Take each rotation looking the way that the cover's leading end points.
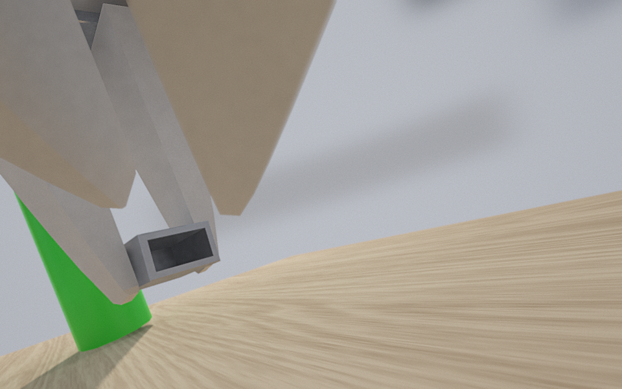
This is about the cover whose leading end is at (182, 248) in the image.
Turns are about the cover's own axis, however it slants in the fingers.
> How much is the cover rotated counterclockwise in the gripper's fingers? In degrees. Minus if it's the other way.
4.3

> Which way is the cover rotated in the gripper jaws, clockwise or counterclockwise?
Counterclockwise
